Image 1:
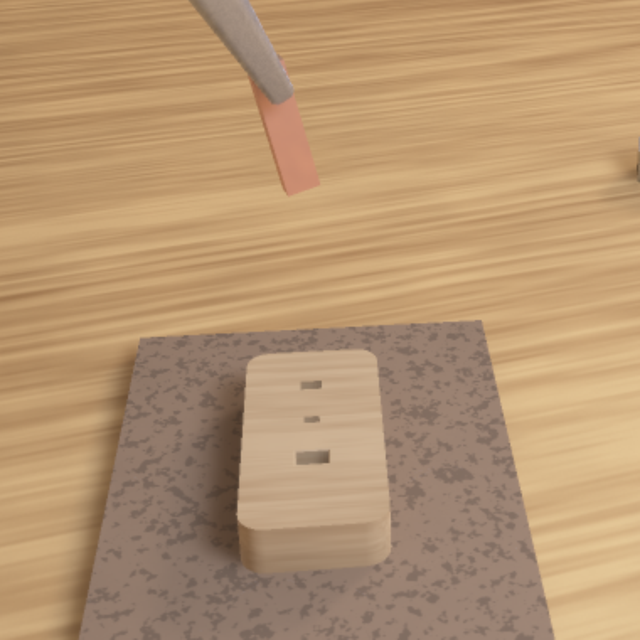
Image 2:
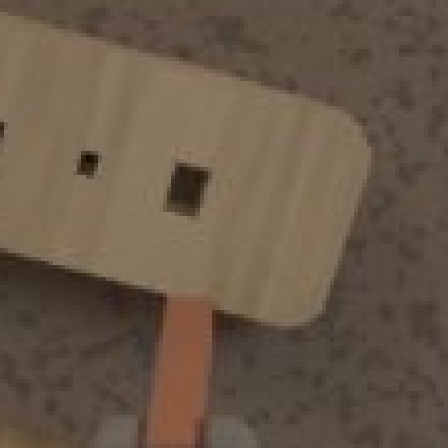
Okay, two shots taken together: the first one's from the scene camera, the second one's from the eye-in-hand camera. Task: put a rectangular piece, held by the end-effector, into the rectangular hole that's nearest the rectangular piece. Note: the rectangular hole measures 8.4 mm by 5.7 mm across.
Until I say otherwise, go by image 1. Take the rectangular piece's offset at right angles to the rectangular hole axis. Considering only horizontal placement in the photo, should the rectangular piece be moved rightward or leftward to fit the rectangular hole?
It should be moved leftward.
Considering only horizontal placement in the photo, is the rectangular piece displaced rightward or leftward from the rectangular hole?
It's displaced rightward.
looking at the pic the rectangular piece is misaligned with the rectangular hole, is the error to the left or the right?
to the right
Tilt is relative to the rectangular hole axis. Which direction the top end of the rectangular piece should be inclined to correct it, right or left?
It should be inclined to the right.
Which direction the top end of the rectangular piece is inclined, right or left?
It is inclined to the left.
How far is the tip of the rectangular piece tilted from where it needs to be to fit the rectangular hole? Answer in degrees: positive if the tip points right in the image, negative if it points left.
+12°
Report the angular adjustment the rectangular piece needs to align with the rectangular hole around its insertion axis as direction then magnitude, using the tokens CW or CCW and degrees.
CW 15
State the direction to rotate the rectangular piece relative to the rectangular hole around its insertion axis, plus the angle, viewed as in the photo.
clockwise, 15°
